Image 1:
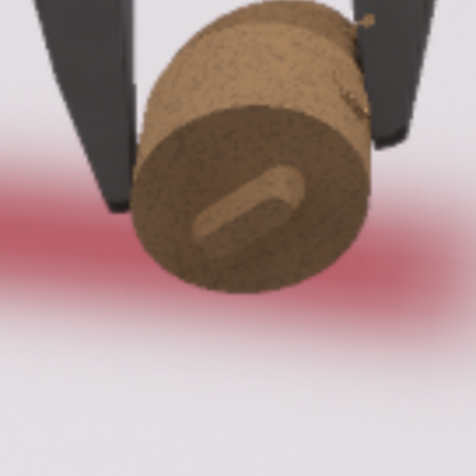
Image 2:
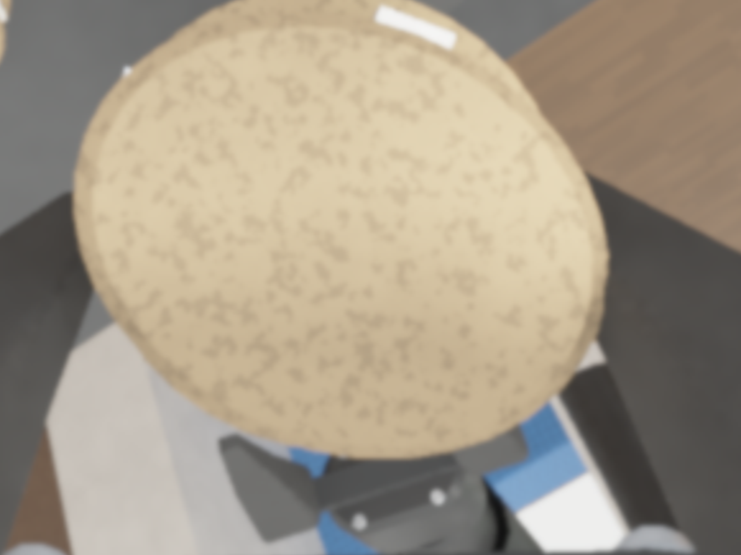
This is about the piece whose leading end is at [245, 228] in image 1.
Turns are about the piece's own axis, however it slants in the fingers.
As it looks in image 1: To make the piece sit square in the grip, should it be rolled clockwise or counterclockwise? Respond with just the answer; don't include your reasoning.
clockwise
